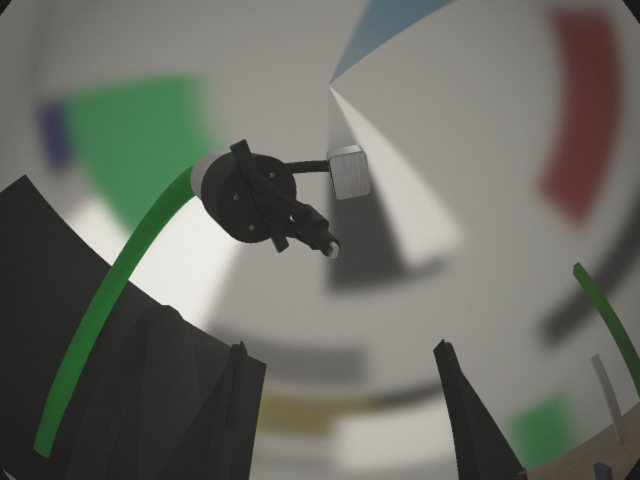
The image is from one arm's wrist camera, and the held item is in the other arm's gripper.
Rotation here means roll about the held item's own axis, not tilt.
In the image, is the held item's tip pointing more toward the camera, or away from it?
Toward
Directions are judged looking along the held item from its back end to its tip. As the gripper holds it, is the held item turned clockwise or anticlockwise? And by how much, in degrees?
Anticlockwise, 27.9°
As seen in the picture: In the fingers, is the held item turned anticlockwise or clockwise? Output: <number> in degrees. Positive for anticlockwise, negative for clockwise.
-27.9
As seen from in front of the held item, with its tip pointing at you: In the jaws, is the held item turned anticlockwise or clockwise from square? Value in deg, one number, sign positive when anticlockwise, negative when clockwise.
-27.9
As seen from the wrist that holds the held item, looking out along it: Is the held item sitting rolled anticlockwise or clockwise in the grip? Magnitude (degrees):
Anticlockwise, 27.9°
